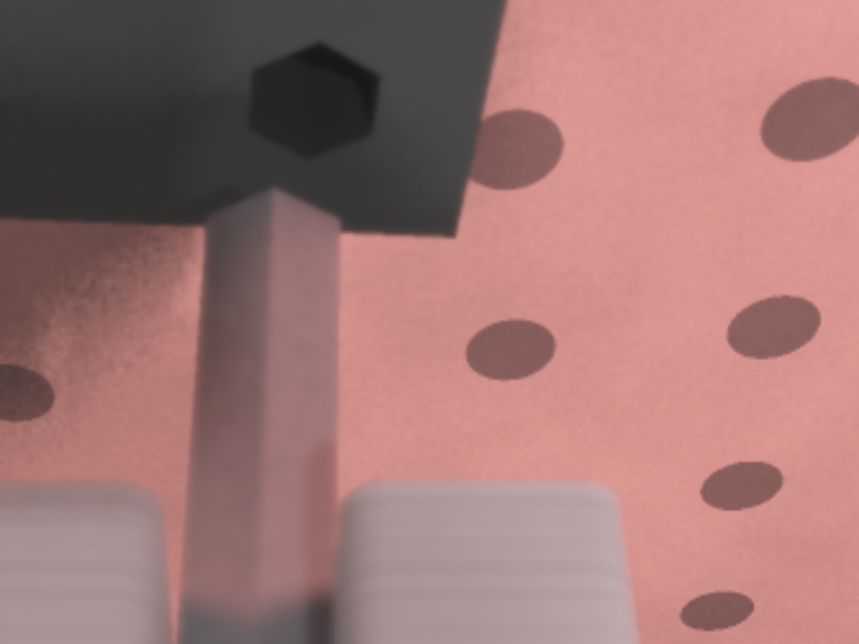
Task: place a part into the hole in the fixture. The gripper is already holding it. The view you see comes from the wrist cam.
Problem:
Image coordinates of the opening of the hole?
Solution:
(313, 102)
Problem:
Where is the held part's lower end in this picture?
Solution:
(273, 241)
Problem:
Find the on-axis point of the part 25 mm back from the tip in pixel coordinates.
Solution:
(259, 565)
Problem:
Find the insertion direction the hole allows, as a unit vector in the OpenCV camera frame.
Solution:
[0.00, -0.87, 0.50]
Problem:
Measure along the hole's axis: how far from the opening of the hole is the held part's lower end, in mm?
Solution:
12.5 mm
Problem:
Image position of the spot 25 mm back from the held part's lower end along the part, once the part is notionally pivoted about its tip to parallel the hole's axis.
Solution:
(274, 571)
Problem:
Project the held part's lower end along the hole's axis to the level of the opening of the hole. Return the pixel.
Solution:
(272, 103)
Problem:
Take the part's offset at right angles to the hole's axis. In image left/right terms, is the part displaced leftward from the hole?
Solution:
Yes
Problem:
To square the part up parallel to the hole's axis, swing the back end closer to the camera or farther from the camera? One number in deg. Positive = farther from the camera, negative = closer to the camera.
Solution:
1.3
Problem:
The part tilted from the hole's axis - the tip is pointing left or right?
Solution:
right
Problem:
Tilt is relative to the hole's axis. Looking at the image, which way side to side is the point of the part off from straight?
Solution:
Right
